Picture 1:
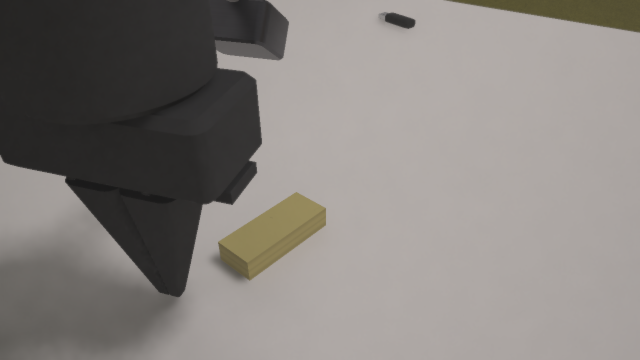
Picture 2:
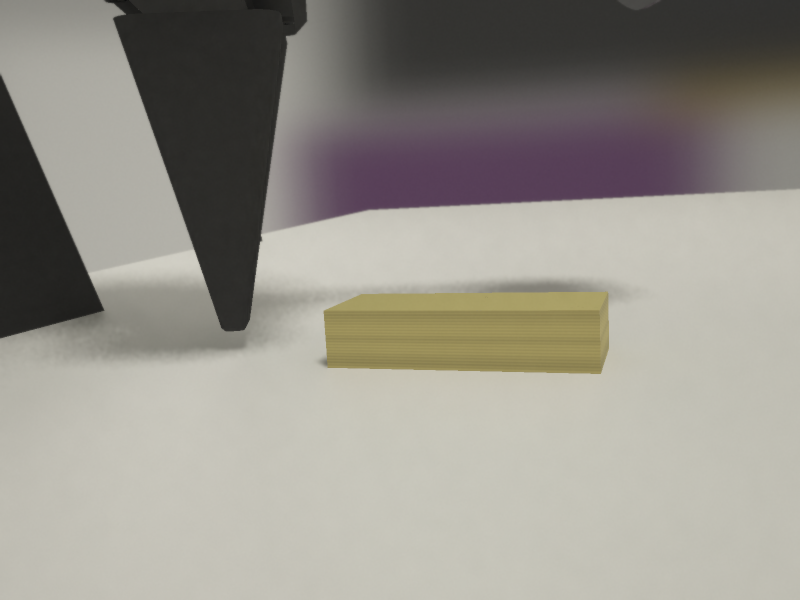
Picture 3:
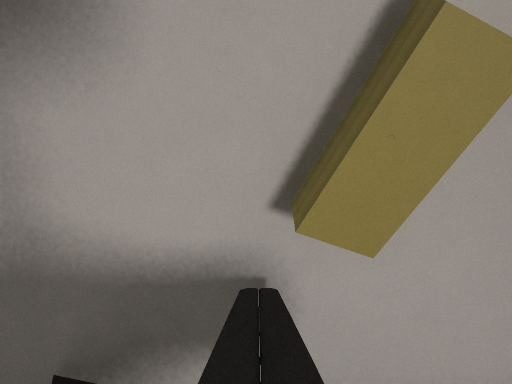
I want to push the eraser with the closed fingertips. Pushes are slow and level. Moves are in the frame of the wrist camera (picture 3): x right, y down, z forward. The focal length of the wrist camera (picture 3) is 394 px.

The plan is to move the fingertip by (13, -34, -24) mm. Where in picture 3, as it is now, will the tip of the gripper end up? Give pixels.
(309, 184)

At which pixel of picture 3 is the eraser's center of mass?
(393, 142)

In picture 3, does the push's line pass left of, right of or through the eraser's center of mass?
Left of it

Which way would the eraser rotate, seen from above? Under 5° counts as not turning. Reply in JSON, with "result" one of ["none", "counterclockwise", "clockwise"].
{"result": "clockwise"}

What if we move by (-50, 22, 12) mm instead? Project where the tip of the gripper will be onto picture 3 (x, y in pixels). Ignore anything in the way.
(116, 348)
